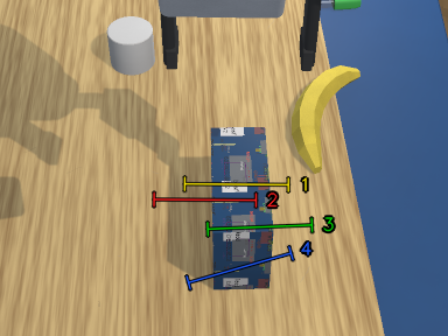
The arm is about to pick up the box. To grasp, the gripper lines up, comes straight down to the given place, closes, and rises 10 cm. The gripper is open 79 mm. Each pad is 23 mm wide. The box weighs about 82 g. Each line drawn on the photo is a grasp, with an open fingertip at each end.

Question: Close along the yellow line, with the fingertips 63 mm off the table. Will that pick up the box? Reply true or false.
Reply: true
